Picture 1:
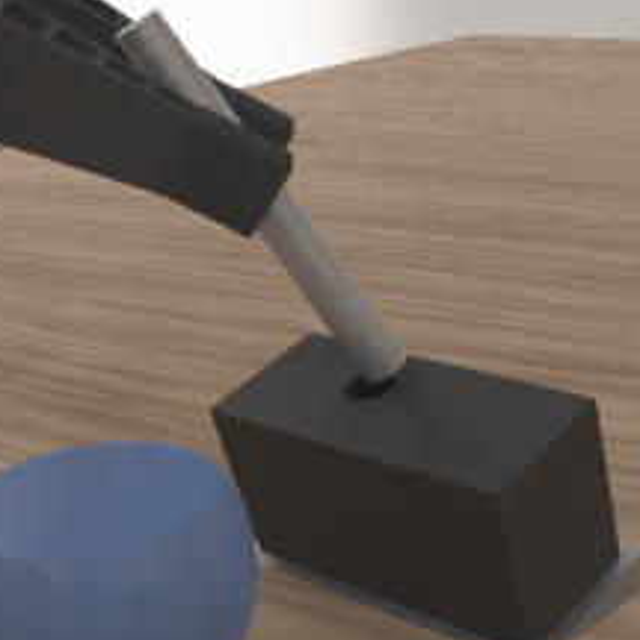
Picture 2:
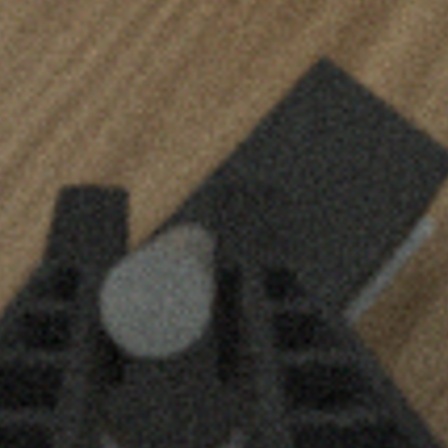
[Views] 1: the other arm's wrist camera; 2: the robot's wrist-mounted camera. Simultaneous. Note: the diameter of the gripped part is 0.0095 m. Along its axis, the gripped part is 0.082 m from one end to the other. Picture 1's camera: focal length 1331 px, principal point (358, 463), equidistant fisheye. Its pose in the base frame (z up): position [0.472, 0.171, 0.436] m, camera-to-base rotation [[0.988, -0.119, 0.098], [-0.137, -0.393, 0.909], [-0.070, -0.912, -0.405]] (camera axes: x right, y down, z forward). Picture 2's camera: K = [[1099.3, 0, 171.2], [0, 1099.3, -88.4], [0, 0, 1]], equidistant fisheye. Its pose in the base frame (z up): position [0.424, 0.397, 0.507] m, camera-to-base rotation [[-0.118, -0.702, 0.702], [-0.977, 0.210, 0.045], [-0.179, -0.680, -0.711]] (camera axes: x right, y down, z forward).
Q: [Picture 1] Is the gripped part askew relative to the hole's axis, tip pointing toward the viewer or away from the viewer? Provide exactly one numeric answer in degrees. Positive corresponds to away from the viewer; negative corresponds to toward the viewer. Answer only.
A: -5

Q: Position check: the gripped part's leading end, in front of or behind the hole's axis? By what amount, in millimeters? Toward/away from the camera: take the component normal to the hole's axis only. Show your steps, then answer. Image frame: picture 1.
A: Picture 1: tip at (386, 366), hole at (369, 386)
Picture 2: tip at (188, 254), hole at (207, 279)
Let g be the gap along the axis, d the offset away from picture 1's camera, and s the offset to the right in picture 1
s ≈ 4.1 mm
In picture 1 it looks 2.8 mm out along the axis: 0.86 g + 0.51 d = 2.8
In picture 2 it looks -3.5 mm across the axis (right is positive): -0.98 d - 0.21 s = -3.5
Solving: g = 1.7 mm, d = 2.7 mm
Answer: behind, 2.7 mm

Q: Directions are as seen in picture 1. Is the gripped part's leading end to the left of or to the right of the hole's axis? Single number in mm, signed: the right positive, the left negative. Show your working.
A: Tip at (386, 366), hole at (369, 386)
Gap along the axis ≈ 1.7 mm
Pushed straight in, it lands at (388, 374)
Its miss has a component of 20.9 px to the right
Scale that way ≈ 5.13 px/mm
Offset = 20.9 / 5.13 = 4.1 mm
Answer: 4.1

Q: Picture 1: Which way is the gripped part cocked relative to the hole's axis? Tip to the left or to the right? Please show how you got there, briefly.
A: Tip at (386, 366)
50 mm back along its center line: (239, 164)
If it were straight, that would be at (323, 134)
The difference has a component of 89.9 px to the left
At about 5.56 px/mm, that's 89.9 / 5.56 = 16.2 mm
Its back end leans asin(16.2 / 50) = 19° that way, so its tip points to the right
Answer: right
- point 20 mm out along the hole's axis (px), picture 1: (345, 297)
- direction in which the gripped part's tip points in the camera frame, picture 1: [0.54, 0.71, 0.44]
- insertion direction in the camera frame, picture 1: [0.23, 0.80, 0.55]
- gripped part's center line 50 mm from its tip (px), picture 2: (173, 276)
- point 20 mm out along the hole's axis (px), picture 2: (211, 244)
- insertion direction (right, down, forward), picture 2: [0.00, 0.56, 0.83]
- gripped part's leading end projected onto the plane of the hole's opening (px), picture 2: (187, 257)

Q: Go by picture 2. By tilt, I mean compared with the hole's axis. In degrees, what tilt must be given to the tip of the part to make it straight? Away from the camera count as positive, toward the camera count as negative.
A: -19°

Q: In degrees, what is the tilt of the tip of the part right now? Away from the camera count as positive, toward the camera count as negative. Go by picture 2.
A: +19°

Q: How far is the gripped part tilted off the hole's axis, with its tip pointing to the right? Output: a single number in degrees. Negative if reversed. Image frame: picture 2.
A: 1
